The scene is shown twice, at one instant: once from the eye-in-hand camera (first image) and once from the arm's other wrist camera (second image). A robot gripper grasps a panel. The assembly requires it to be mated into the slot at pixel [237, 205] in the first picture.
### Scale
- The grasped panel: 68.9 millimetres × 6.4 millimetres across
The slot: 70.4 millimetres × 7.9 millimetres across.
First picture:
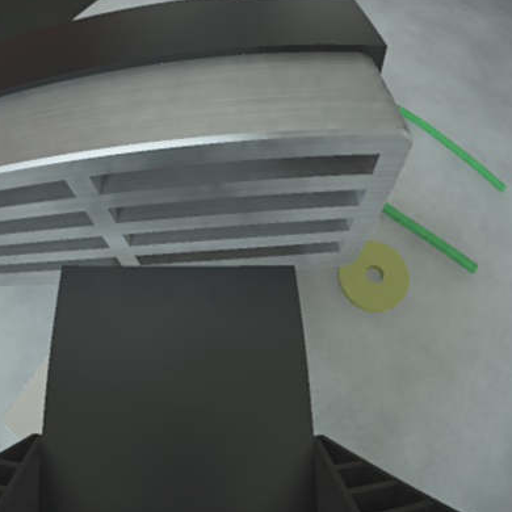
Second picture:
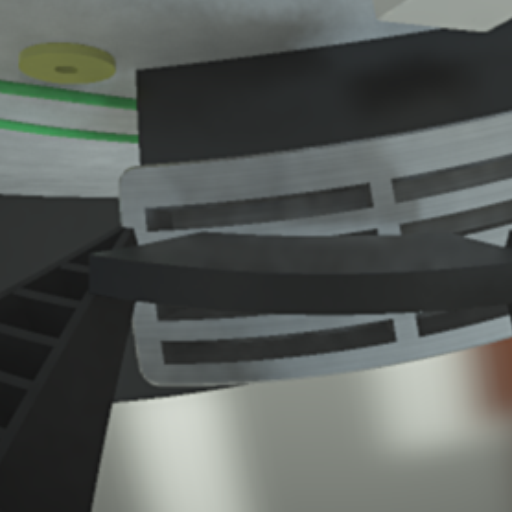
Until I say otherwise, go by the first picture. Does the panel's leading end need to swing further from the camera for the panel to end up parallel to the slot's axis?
no
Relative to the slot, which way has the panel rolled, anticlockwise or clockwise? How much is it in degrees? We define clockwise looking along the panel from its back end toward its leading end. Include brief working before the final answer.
Across its leading end, its midline runs from (64, 270) to (291, 269)
Matched to the slot, that would run from (70, 277) to (294, 261)
So it's rolled about 9° clockwise
Final answer: 9° clockwise
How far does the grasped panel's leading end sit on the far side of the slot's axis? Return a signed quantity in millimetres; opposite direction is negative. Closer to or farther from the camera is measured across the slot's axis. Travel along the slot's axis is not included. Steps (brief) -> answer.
Leading end at (177, 270), slot at (237, 205)
Gap along the axis ≈ 10.7 mm
Pushed straight in, it lands at (178, 238)
Its miss has a component of 31.2 px further from the camera
Scale that way ≈ 1.82 px/mm
Offset = 31.2 / 1.82 = 17.1 mm
Final answer: +17.1
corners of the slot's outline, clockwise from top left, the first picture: (107, 208), (366, 189), (360, 205), (115, 223)
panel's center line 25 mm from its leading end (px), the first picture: (177, 353)
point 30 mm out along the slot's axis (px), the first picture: (246, 313)
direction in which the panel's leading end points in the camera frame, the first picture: [0.00, -0.86, 0.51]
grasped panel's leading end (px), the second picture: (324, 246)
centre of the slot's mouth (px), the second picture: (269, 302)
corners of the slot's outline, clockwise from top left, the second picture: (154, 297), (385, 273), (389, 298), (157, 321)
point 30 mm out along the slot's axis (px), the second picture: (256, 319)
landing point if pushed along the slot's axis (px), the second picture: (324, 245)
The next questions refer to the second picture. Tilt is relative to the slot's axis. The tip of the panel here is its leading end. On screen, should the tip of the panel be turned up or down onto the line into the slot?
down
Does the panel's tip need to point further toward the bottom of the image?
Yes
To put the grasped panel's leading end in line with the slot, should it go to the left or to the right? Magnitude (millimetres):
16.2 mm left
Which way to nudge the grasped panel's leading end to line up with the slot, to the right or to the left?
left
